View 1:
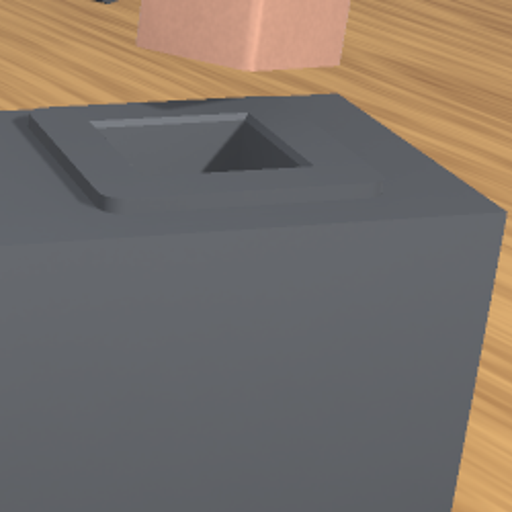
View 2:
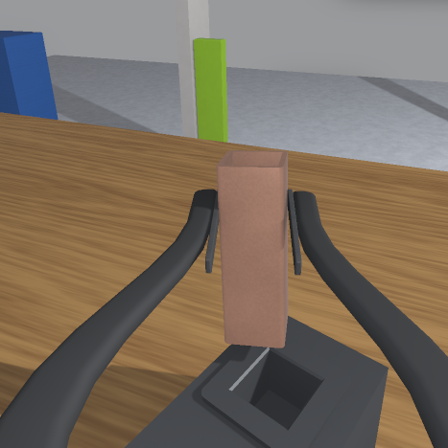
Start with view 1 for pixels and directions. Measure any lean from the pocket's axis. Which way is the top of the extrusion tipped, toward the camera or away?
away
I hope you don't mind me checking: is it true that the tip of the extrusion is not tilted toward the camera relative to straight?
No
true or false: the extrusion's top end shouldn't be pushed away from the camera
true
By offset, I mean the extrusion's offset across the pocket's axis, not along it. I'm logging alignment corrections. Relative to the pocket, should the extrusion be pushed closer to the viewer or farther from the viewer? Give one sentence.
It should be pushed closer to the viewer.
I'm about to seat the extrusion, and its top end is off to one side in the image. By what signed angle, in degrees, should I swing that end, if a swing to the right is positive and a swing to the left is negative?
-3°
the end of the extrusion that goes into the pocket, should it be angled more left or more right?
right
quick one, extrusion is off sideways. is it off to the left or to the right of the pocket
to the right
